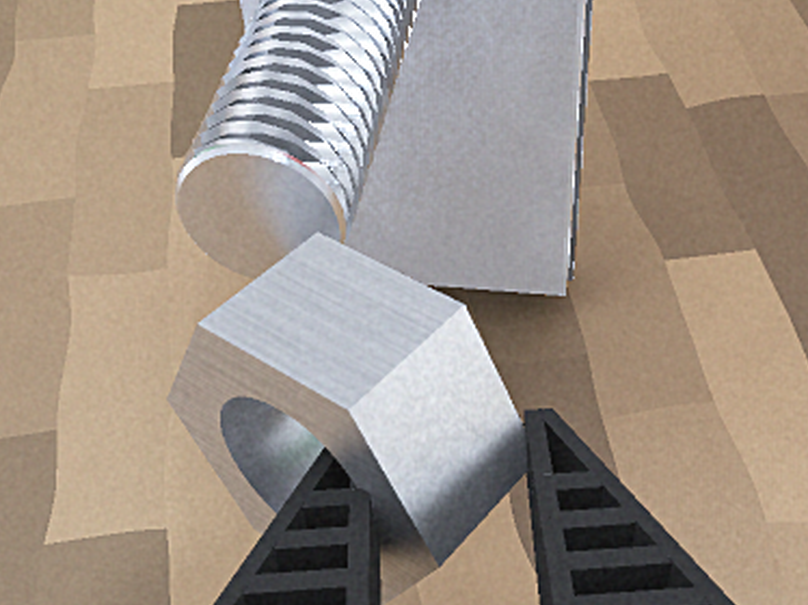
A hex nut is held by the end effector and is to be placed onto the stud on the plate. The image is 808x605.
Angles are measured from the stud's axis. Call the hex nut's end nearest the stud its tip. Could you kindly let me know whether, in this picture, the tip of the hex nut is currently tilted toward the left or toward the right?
The tip is tilted toward the right.
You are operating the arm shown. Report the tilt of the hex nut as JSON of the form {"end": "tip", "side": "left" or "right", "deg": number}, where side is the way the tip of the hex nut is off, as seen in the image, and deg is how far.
{"end": "tip", "side": "right", "deg": 28}
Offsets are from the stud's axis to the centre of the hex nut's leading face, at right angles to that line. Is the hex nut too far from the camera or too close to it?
Too far from the camera, by 3.2 mm.
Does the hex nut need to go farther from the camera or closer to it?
Closer to the camera, by 3.2 mm.
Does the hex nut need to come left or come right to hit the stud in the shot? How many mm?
Left, 19.6 mm
